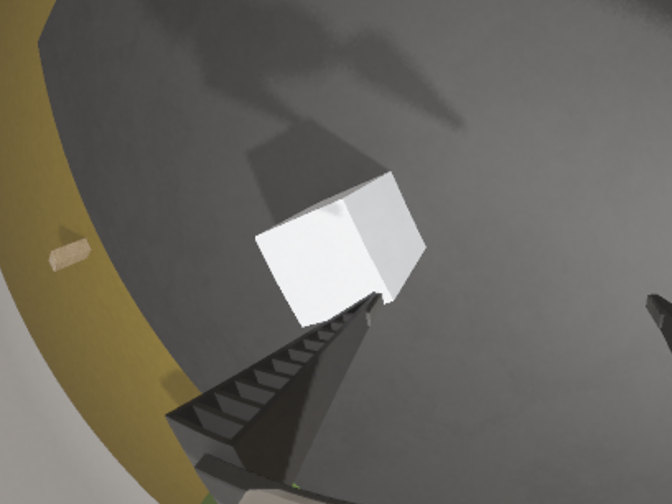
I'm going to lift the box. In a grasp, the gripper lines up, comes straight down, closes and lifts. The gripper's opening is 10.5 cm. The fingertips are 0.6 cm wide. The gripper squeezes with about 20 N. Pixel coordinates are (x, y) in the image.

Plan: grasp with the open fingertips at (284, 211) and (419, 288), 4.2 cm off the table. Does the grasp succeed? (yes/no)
yes
